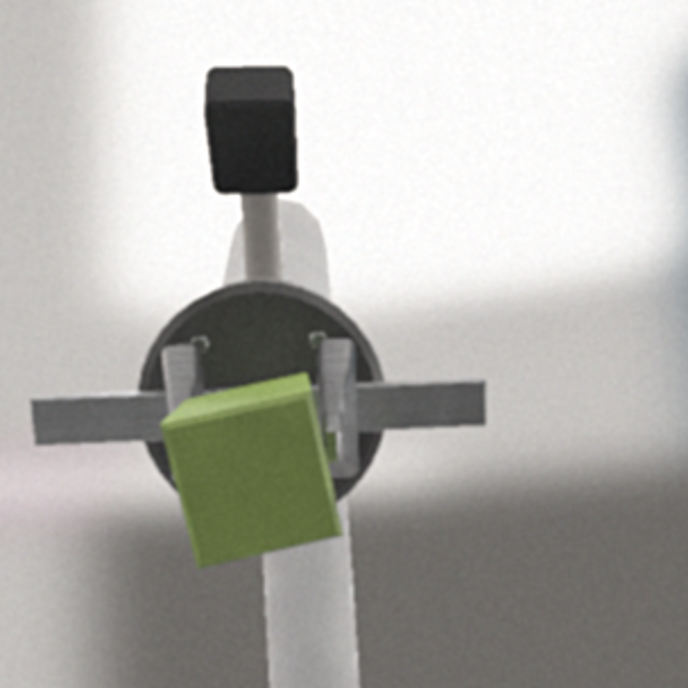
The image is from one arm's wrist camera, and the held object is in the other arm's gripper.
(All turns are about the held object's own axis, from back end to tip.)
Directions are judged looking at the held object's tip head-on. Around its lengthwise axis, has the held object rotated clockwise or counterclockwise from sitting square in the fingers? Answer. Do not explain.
Counterclockwise
